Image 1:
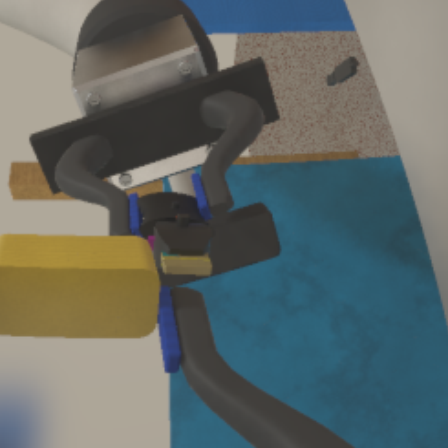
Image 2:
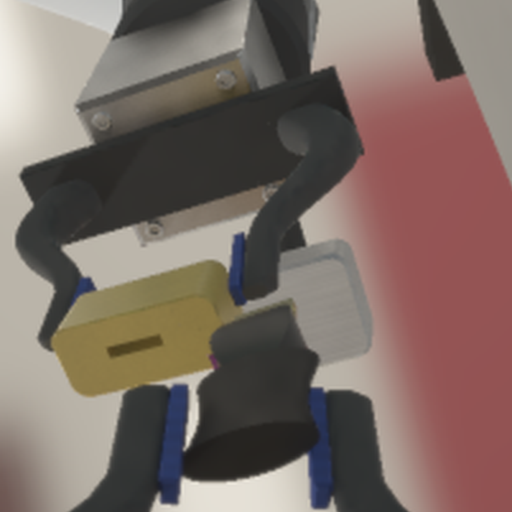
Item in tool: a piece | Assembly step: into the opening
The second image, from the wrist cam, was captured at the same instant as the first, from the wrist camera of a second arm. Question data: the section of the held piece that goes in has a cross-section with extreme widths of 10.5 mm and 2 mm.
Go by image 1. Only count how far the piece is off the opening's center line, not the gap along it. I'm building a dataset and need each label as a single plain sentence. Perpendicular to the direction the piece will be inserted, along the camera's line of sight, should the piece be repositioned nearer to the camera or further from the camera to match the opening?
It should be repositioned nearer to the camera.
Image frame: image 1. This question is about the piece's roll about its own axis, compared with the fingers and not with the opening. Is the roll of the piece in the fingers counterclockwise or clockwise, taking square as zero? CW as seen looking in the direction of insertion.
Counterclockwise
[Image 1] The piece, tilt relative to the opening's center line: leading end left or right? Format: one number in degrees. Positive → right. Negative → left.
-2
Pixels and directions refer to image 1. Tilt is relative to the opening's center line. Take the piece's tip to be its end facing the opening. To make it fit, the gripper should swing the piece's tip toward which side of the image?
Right
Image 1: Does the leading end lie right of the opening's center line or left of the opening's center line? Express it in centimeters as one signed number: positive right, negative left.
2.54
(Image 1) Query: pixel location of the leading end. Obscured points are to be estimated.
(188, 270)
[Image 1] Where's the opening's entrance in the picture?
(67, 270)
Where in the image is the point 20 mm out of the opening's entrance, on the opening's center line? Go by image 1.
(68, 234)
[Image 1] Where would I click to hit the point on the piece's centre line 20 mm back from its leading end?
(178, 235)
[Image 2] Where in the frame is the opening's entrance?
(134, 346)
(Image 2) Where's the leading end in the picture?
(265, 311)
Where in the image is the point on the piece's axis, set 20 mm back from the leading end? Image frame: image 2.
(258, 368)
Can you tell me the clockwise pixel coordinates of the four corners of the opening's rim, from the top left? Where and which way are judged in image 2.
(105, 347), (159, 334), (164, 345), (110, 358)
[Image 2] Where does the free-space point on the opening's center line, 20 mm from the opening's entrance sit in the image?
(107, 403)
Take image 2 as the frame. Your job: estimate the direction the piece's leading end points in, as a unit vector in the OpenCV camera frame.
[0.05, -0.20, 0.98]
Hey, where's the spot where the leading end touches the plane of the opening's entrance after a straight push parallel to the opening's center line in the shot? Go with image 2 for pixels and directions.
(267, 301)
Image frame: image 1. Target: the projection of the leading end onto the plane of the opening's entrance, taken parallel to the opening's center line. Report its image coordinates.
(191, 278)
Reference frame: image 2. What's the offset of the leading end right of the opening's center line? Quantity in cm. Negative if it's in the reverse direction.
1.95
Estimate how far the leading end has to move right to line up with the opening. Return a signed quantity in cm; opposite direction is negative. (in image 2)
-1.95
